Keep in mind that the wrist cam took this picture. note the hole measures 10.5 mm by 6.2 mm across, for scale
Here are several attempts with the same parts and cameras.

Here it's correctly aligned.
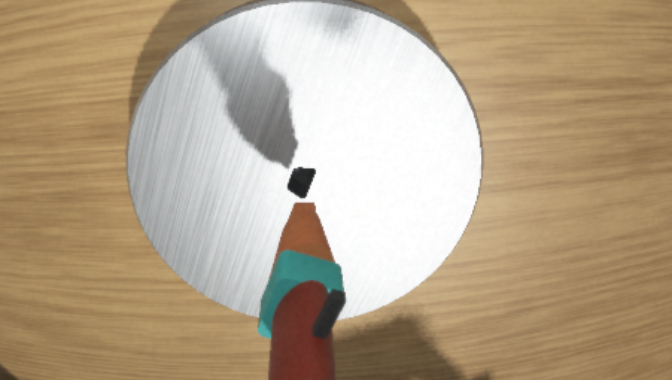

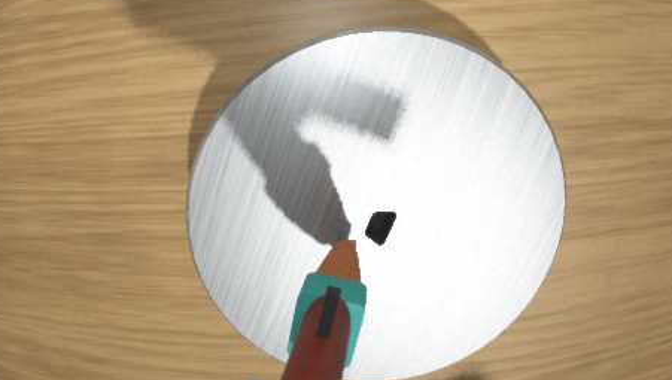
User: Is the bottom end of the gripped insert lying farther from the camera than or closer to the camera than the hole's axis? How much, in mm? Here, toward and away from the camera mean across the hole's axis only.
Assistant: 4.2 mm farther
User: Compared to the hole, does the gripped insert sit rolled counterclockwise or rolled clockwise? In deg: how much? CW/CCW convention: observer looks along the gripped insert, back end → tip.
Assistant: 10° counterclockwise
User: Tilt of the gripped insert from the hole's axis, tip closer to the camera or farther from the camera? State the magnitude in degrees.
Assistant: 4° farther
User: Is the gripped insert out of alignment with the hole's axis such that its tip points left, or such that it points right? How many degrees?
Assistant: 6° right
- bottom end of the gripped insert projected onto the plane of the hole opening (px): [344, 245]
